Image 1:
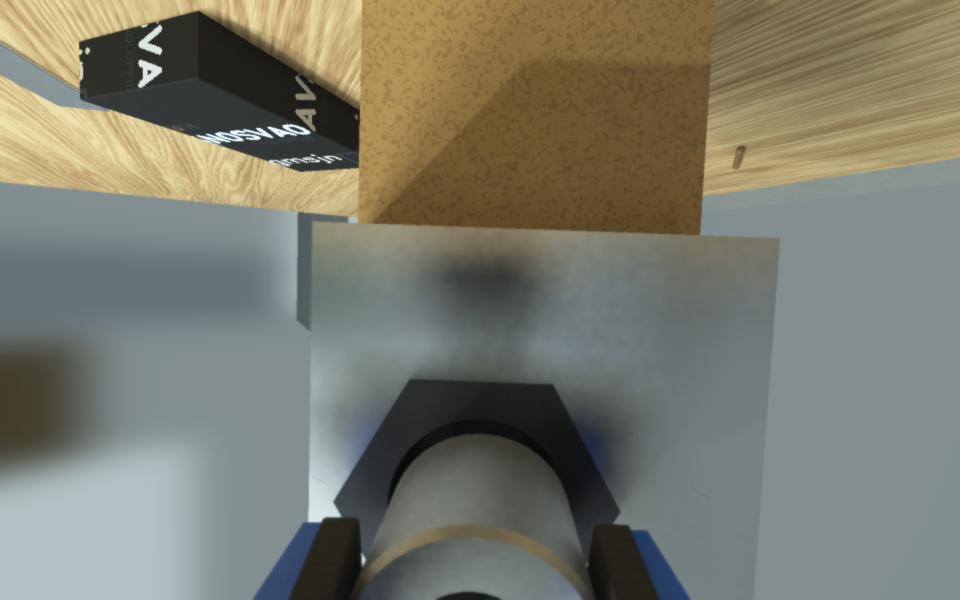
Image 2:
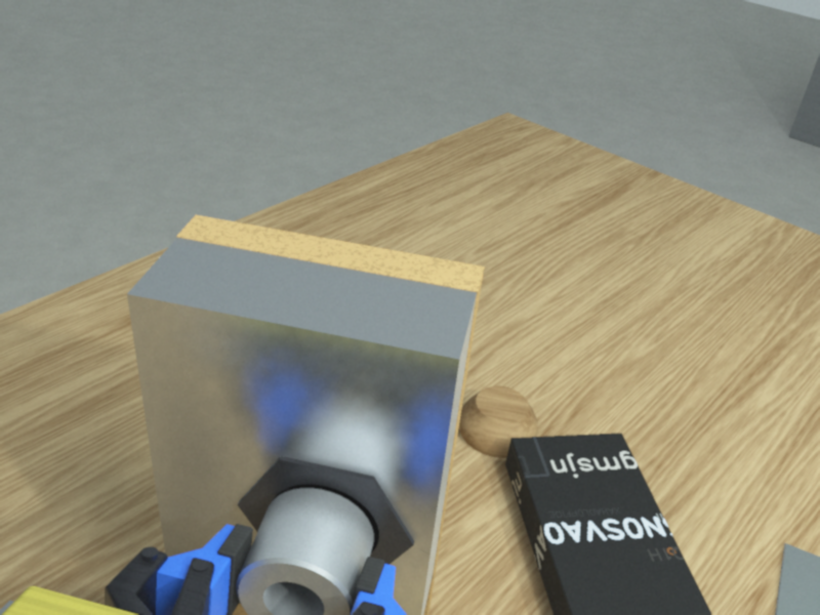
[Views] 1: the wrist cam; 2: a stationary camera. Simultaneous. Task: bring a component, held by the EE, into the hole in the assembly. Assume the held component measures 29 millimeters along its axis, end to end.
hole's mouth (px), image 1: (476, 506)
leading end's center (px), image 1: (480, 519)
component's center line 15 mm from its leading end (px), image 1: (476, 576)
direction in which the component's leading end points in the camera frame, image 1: [0.04, -0.11, 0.99]
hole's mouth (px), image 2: (324, 524)
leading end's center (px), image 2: (319, 529)
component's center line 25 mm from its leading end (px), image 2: (297, 593)
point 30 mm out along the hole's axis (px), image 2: (294, 604)
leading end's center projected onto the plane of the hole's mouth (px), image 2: (321, 522)
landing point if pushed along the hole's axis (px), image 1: (480, 511)
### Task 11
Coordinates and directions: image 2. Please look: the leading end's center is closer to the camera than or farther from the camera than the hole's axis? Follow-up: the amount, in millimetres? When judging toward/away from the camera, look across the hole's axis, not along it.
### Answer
closer, 1 mm
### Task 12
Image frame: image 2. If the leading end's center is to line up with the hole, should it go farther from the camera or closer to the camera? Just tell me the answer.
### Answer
farther
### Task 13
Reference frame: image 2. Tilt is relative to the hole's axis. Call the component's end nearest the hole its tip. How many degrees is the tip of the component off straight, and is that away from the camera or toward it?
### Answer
4°, away from the camera
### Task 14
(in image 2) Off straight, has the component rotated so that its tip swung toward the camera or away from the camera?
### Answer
Away from the camera
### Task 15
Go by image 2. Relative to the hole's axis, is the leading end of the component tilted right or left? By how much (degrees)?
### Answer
left, 1°
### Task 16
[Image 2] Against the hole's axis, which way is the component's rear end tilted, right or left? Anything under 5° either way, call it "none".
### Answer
none
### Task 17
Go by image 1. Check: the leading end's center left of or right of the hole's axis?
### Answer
right
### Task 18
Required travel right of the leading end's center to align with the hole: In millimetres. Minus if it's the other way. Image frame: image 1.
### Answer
-1
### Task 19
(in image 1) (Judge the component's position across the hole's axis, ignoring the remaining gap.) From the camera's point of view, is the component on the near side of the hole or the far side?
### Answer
The far side.
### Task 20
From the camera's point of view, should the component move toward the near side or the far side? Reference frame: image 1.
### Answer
Toward the near side.
